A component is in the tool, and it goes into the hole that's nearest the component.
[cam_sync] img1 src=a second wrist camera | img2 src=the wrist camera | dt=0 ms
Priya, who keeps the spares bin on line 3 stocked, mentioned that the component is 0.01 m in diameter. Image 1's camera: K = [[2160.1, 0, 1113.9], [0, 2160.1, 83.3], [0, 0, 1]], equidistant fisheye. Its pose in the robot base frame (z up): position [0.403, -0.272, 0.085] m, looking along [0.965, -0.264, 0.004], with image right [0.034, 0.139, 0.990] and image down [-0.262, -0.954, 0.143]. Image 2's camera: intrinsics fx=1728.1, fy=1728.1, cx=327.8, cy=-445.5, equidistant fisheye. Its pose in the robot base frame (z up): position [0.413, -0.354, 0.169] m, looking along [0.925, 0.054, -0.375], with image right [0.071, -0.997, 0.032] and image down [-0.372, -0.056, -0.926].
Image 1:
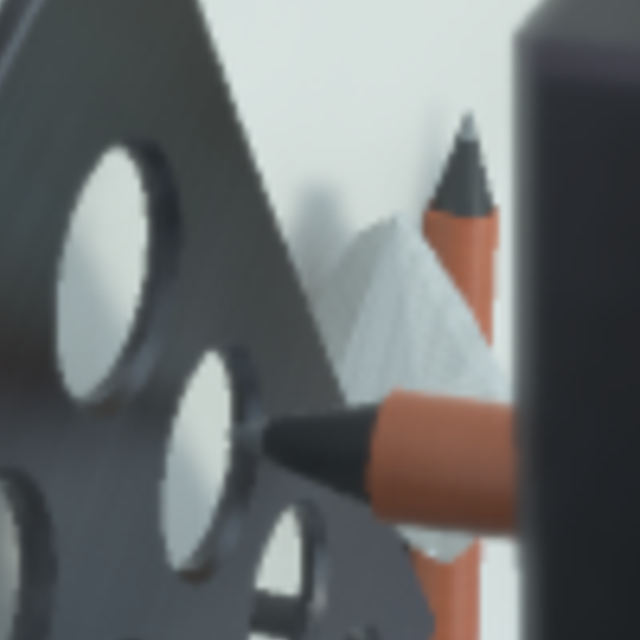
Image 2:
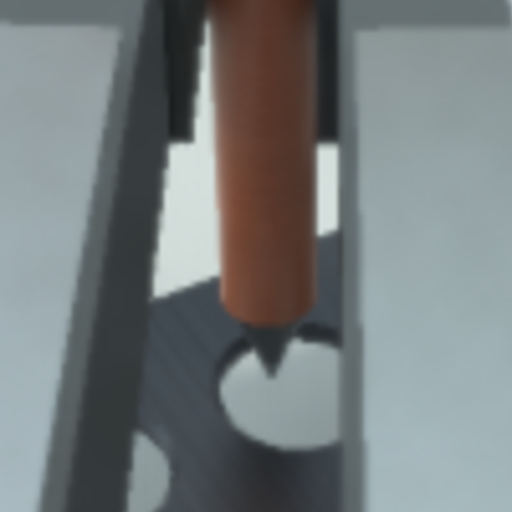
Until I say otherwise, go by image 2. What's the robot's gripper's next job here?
Swing the component's rear end 3 degrees closer to the camera, pivoting on its leading end. Move the component 2.9 mm right. Then push it straight in.
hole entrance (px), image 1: (214,463)
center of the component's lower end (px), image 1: (229,433)
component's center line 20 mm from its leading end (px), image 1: (487,469)
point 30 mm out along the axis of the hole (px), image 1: (599,537)
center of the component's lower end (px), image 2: (271,374)
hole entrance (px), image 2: (298,383)
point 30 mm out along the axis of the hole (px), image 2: (305,184)
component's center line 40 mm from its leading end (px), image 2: (263,83)
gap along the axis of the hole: 1.4 mm
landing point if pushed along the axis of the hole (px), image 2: (271,383)
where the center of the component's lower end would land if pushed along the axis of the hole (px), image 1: (212,430)
